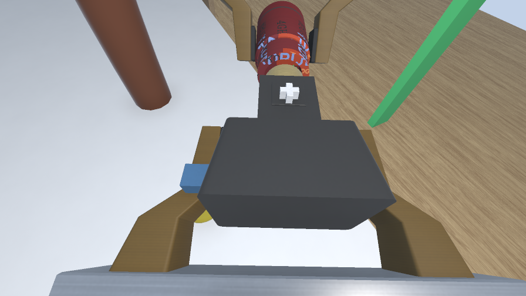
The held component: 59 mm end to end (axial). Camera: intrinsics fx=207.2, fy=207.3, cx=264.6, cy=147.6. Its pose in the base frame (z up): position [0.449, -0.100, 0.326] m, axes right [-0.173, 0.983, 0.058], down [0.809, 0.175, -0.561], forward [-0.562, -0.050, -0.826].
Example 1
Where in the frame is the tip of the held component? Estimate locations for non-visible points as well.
(283,80)
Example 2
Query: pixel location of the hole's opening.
(283,76)
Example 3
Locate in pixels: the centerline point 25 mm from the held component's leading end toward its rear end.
(285,124)
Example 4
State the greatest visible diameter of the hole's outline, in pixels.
38
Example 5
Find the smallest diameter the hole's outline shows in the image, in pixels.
31
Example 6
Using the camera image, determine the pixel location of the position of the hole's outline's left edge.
(264,77)
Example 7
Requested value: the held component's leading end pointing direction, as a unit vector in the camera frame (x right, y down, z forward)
[0.02, -0.84, 0.55]
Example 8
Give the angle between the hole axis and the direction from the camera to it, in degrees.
38.2
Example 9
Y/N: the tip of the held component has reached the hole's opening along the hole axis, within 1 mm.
no
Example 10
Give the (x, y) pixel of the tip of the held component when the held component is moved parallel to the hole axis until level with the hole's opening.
(283,72)
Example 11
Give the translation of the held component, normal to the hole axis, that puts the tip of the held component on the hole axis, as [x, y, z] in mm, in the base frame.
[-0.1, 0.2, -1.8]
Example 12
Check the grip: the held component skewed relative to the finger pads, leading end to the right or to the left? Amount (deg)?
0.3 degrees right
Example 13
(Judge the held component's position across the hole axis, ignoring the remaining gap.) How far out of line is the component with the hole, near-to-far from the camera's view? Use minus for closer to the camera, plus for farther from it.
-2 mm
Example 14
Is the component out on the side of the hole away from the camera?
No
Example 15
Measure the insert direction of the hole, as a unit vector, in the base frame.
[-0.99, -0.16, 0.02]
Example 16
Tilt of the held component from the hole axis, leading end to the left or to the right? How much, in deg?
0.3 degrees right
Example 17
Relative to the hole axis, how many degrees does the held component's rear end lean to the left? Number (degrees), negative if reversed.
0.3
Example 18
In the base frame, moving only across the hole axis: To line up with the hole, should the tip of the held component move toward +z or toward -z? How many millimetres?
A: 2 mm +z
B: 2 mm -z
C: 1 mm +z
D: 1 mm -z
B
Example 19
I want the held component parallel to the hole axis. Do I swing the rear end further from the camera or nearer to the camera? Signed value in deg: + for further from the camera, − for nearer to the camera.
0.5
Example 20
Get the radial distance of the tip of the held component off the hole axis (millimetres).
2
